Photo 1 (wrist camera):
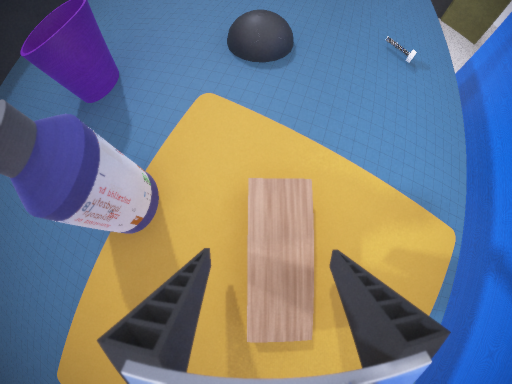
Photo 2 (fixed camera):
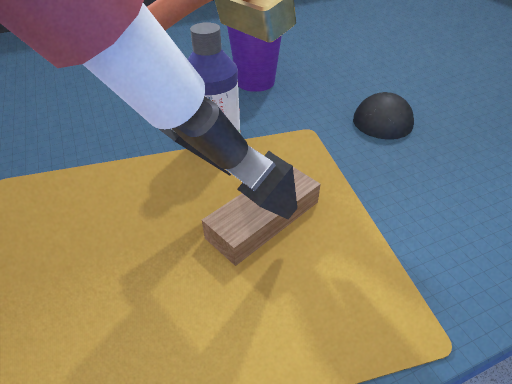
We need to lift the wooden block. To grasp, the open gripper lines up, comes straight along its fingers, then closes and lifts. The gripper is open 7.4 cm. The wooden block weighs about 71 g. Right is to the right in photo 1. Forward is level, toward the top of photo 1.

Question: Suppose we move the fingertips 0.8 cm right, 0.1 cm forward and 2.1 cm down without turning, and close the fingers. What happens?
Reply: It's held firmly, and lifts cleanly.

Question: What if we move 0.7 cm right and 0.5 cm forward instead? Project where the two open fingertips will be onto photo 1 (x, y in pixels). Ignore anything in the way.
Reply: (222, 249) and (341, 250)
